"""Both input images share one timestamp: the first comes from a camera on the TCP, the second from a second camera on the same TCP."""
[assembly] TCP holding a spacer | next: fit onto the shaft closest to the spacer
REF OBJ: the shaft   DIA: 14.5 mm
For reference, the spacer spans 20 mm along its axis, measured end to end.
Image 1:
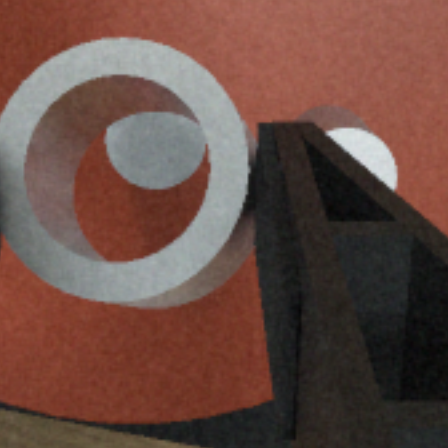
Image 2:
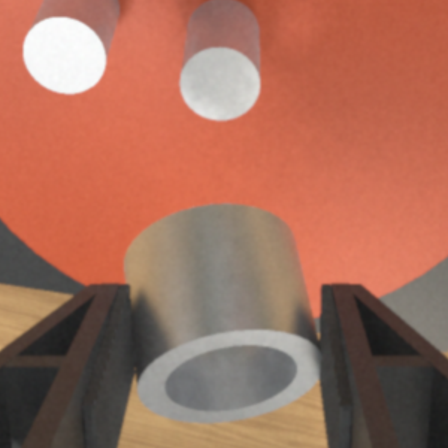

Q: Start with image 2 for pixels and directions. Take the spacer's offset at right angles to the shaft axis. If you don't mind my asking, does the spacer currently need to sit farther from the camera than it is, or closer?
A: closer
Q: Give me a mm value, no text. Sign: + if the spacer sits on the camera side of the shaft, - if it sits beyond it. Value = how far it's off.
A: -2.7
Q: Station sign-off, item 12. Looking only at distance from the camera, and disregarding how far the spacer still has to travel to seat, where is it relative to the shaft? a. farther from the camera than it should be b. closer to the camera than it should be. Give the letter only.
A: a
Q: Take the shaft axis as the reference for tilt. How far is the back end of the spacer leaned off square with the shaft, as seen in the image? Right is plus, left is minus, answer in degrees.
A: 11°
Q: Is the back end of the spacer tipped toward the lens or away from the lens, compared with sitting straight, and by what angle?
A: Away from the lens, 18°
